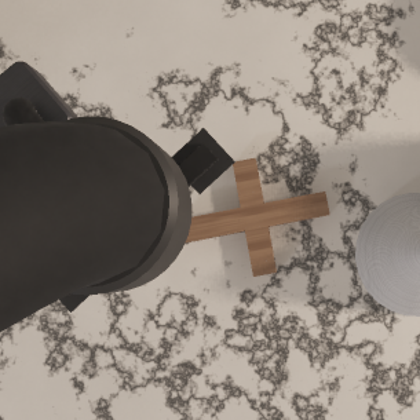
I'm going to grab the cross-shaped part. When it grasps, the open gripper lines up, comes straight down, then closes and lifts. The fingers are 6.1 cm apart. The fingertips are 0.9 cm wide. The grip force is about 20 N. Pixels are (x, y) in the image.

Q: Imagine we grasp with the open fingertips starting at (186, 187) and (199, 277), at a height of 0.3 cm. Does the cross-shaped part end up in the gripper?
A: Yes
